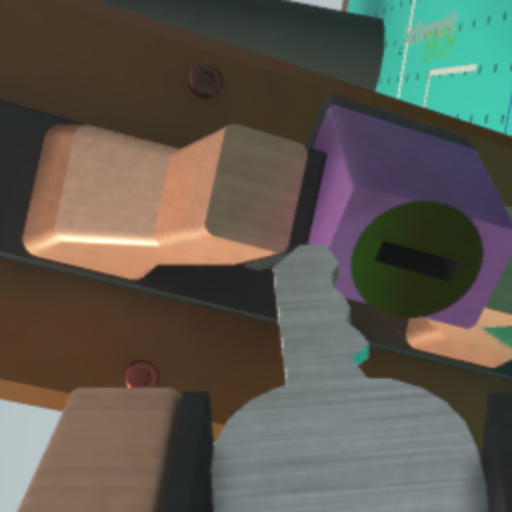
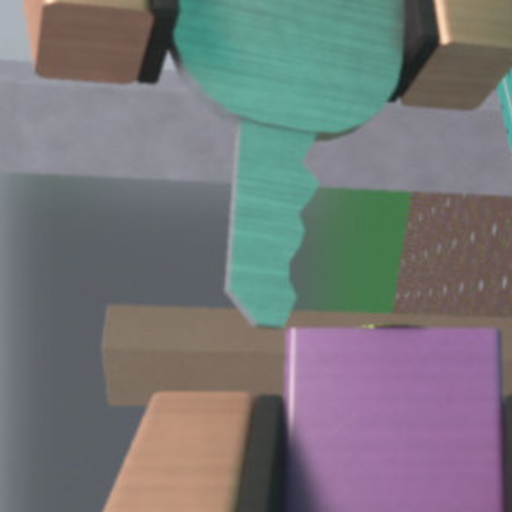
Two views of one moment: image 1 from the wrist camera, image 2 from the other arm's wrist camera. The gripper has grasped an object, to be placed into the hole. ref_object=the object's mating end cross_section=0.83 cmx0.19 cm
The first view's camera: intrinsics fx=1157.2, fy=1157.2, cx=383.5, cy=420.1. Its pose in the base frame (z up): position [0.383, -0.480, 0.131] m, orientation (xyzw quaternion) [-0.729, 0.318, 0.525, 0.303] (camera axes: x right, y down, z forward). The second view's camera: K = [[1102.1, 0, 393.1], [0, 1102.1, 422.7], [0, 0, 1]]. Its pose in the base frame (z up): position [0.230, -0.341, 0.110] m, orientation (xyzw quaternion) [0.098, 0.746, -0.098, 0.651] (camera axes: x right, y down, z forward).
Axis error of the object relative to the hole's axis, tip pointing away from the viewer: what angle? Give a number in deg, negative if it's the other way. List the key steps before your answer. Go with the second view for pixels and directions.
Tip at (268, 327)
30 mm back along its center line: (288, 18)
If it were straight, that would be at (277, 49)
The difference has a component of 36.2 px toward the viewer
At about 6.23 px/mm, that's 36.2 / 6.23 = 5.8 mm
Its rear end leans asin(5.8 / 30) = 11° that way, so its tip points away from the viewer
Answer: 11
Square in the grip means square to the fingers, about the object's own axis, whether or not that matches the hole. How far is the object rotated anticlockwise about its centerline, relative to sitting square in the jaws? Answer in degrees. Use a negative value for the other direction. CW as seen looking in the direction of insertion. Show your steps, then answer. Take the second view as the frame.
Across its tip, its midline runs from (255, 325) to (281, 328)
Square in the fingers, that would run from (255, 325) to (280, 328)
So it's rolled about 1° clockwise
Answer: -1
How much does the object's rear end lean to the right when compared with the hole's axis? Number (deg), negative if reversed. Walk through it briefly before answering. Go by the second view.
Tip at (268, 327)
30 mm back along its center line: (288, 18)
If it were straight, that would be at (277, 49)
The difference has a component of 13.5 px to the right
At about 10.18 px/mm, that's 13.5 / 10.18 = 1.3 mm
Its rear end leans asin(1.3 / 30) = 2° that way, so its tip points to the left
Answer: 2
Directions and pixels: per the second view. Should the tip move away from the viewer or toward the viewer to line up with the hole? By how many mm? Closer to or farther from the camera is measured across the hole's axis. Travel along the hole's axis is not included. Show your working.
The second view: tip at (268, 327), hole at (393, 352)
The first view: tip at (312, 251), hole at (417, 261)
Let g be the gap along the axis, d the offset away from the second view's camera, and s the offset to the right in the second view
s ≈ -11.8 mm
In the second view it looks 2.4 mm out along the axis: 0.94 g - 0.34 d - 0.02 s = 2.4
In the first view it looks -9.6 mm across the axis (right is positive): 0.6 d + 0.8 s = -9.6
Solving: g = 2.2 mm, d = -0.3 mm
Answer: 0.3 mm away
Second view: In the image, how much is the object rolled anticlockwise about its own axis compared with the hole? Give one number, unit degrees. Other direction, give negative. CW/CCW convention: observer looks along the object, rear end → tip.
21
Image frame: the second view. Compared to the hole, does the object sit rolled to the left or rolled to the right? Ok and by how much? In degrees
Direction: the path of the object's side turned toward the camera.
21 degrees right
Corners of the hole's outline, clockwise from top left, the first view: (383, 240), (460, 261), (450, 281), (373, 260)
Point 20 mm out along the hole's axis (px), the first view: (457, 371)
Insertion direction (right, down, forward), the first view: [-0.16, -0.62, 0.77]
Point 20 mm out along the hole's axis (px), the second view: (393, 161)
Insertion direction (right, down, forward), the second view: [0.00, 0.96, -0.28]
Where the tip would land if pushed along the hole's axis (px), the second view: (267, 348)
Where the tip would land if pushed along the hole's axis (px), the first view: (310, 240)
